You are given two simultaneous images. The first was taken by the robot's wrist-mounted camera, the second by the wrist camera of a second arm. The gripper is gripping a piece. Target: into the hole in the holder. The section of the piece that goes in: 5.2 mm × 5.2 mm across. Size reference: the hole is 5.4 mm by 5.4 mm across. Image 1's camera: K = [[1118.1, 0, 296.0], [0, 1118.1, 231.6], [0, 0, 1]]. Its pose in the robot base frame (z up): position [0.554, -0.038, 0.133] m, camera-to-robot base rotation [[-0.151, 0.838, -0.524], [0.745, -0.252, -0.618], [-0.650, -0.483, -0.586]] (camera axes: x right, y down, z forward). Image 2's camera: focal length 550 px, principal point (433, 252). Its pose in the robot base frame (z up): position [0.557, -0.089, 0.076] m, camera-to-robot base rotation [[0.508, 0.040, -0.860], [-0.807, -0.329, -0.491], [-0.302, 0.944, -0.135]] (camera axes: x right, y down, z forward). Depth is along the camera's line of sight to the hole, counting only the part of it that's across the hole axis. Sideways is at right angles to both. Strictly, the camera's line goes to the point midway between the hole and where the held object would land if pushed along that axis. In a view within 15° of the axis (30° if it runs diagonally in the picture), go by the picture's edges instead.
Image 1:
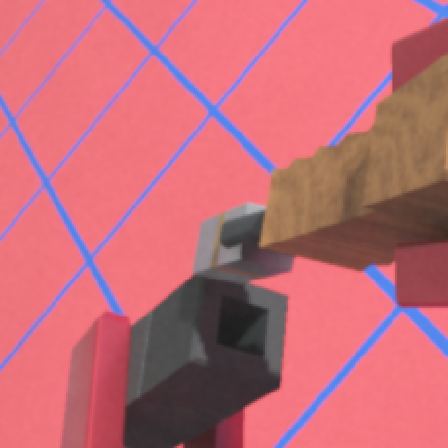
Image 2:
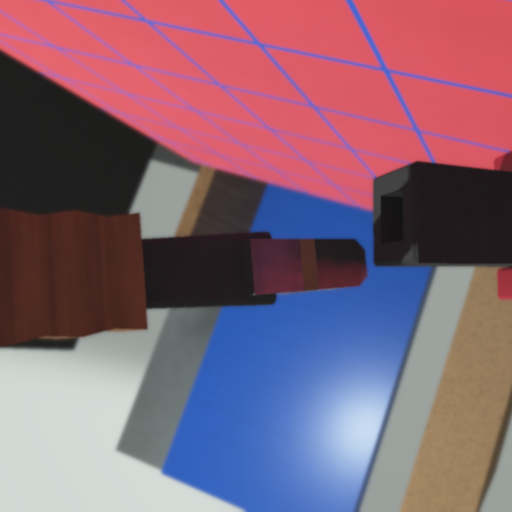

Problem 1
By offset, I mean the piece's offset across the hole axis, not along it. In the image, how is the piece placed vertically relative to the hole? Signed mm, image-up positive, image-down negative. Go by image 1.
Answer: +7.4 mm
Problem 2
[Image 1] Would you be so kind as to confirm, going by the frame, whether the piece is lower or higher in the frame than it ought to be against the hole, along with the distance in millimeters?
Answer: Higher, 7.4 mm
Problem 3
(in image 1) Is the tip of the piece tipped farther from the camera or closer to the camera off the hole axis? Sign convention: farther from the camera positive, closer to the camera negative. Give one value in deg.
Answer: 14.9
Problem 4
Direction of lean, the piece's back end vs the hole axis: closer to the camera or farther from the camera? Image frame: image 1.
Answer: Closer
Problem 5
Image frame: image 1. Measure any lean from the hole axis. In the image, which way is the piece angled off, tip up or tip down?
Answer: Tip up
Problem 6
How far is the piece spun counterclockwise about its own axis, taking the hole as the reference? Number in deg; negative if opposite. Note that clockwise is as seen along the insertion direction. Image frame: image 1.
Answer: 4.1
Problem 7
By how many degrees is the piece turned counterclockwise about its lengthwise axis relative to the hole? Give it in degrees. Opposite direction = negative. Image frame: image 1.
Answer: 4.1
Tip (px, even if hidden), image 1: (212, 255)
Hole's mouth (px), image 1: (243, 325)
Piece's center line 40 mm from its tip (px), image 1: (419, 187)
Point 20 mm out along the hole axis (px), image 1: (351, 250)
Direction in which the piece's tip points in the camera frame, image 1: [-0.42, 0.13, 0.90]
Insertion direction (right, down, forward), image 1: [-0.50, 0.39, 0.77]
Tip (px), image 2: (357, 264)
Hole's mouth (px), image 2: (391, 217)
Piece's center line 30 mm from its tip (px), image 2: (42, 278)
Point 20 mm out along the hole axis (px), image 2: (188, 206)
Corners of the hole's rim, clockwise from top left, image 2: (380, 195), (402, 188), (403, 240), (380, 243)
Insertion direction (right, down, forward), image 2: [0.86, 0.02, 0.51]
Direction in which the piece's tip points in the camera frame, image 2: [0.67, -0.02, 0.74]
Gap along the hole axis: 1.5 mm
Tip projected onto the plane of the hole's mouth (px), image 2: (369, 264)
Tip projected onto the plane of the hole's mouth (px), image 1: (206, 261)
